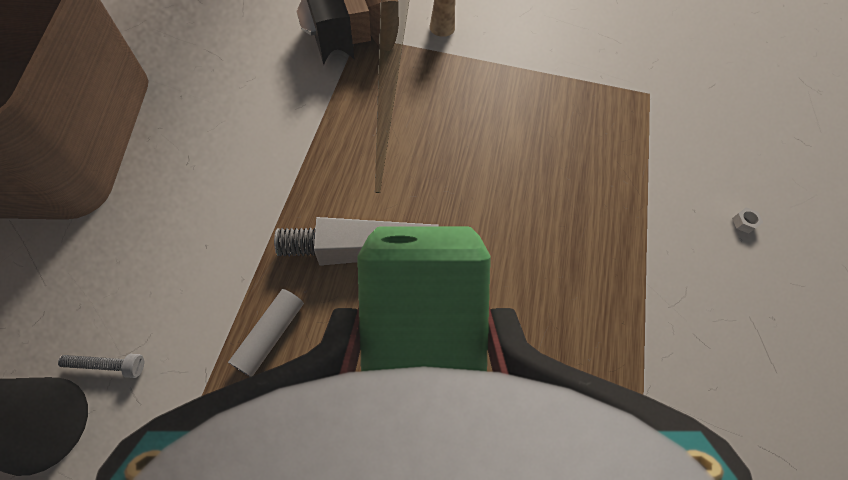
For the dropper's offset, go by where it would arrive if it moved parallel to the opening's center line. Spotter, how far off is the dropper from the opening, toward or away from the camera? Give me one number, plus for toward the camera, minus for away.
+3 mm

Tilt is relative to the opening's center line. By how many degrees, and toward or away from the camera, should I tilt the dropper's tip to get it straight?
3 degrees, toward the camera.

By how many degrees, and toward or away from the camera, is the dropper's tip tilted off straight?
3 degrees, away from the camera.

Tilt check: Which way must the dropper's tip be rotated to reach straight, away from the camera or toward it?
The tip must be rotated 3° toward the camera.

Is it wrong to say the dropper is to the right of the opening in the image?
Yes

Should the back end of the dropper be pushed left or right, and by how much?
Left, 6°

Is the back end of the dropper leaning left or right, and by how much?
Right, 6°

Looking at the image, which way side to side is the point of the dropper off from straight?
Left
